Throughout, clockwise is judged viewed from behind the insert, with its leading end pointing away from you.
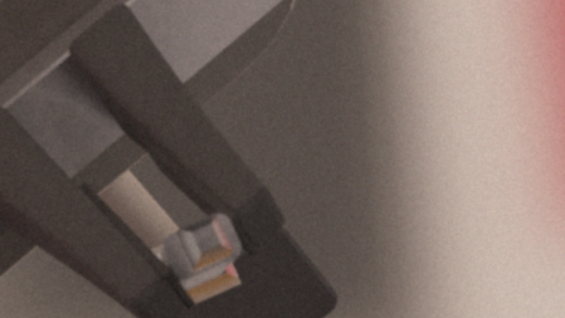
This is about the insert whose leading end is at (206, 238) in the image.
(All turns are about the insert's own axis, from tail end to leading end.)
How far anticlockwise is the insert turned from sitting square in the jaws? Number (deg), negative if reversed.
17
